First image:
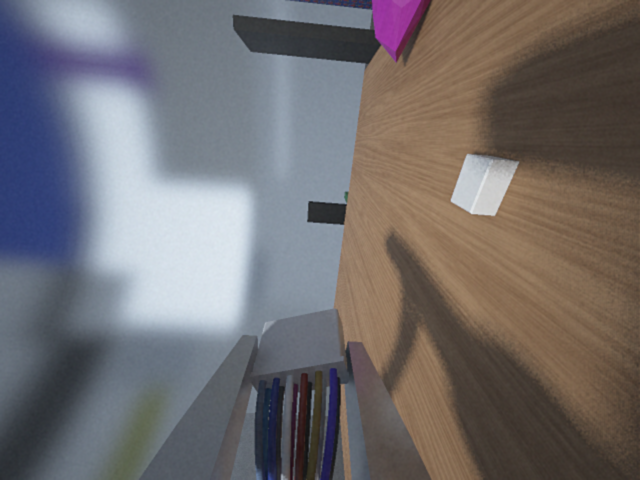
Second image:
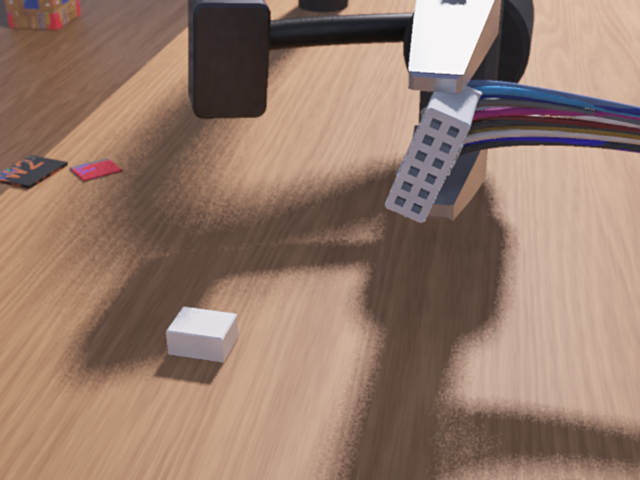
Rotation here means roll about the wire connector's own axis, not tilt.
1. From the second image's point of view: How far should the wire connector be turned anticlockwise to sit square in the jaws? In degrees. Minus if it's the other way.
+20
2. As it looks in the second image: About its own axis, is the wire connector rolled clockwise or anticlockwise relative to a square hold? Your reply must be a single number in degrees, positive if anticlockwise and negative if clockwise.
-20
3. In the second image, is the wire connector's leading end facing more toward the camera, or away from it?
Toward
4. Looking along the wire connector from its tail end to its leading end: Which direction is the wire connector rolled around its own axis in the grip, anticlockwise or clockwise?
Anticlockwise
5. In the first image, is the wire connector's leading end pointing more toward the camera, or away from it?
Away
